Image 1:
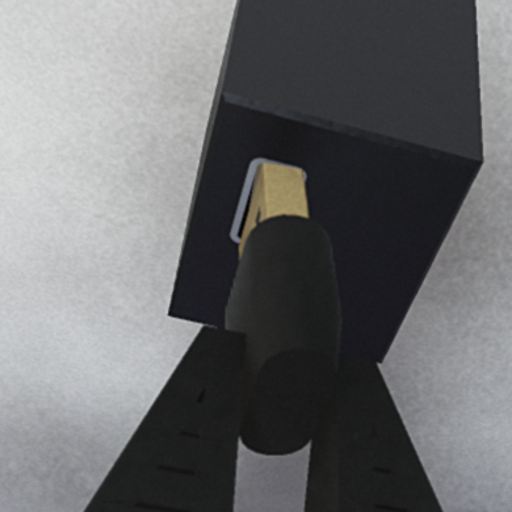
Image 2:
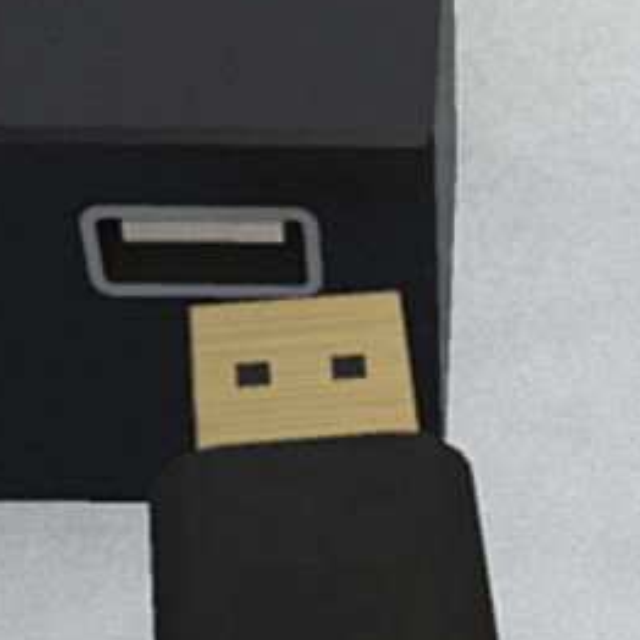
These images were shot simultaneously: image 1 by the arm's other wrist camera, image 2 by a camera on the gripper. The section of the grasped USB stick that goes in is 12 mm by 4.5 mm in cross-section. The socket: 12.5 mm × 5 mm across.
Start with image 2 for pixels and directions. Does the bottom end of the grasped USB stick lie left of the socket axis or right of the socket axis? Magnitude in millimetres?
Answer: right, 6.0 mm

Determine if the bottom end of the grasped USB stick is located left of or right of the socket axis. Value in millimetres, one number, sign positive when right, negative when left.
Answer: 6.0

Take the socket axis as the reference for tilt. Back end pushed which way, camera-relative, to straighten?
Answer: Toward the camera.

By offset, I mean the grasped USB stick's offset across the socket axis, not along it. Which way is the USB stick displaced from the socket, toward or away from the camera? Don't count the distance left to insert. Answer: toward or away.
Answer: toward

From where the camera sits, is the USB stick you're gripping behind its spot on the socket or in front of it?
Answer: In front

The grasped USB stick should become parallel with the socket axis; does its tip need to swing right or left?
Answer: right

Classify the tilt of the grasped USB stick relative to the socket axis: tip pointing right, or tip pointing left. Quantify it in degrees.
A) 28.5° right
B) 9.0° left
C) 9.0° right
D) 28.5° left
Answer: B
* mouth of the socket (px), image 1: (267, 206)
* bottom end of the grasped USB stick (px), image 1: (270, 209)
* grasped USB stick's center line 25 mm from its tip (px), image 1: (283, 368)
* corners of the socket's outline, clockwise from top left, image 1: (258, 162), (300, 173), (275, 246), (236, 237)
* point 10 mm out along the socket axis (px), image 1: (258, 266)
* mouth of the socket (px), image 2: (202, 252)
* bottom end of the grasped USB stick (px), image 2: (296, 323)
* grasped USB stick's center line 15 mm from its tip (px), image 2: (315, 528)
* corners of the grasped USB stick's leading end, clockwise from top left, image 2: (187, 304), (398, 288), (400, 342), (195, 358)
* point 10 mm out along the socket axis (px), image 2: (184, 362)
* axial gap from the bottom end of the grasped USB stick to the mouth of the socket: 7.0 mm
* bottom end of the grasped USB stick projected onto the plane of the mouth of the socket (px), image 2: (304, 248)
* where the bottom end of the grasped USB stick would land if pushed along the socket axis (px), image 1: (275, 167)

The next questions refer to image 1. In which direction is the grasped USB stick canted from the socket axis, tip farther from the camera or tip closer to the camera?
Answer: farther
